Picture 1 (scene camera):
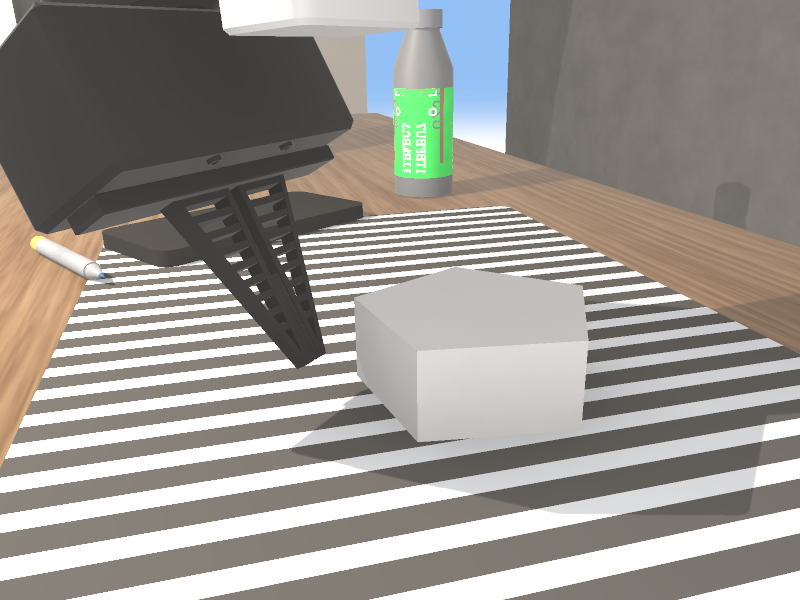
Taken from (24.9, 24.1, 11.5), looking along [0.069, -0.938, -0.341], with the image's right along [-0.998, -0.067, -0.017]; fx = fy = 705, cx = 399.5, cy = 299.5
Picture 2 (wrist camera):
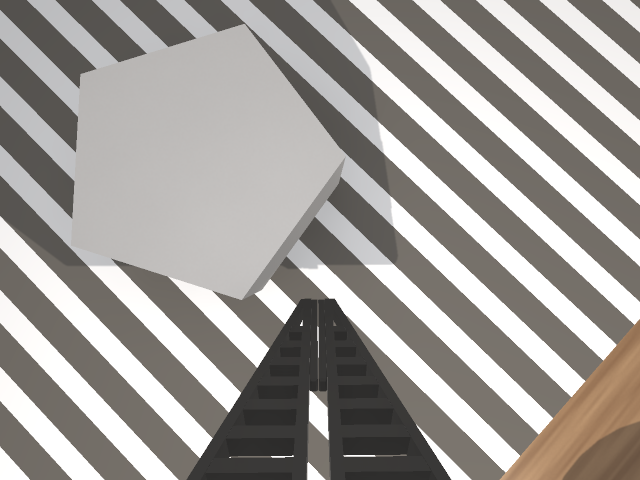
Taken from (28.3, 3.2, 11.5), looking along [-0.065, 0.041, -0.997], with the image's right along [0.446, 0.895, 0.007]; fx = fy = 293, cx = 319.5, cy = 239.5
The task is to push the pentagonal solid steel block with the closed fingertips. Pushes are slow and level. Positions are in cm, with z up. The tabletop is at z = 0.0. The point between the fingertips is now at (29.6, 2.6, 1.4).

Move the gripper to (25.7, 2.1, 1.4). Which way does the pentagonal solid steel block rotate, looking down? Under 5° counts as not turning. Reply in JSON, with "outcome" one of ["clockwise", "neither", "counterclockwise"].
{"outcome": "neither"}

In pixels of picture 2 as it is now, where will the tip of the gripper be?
(255, 209)
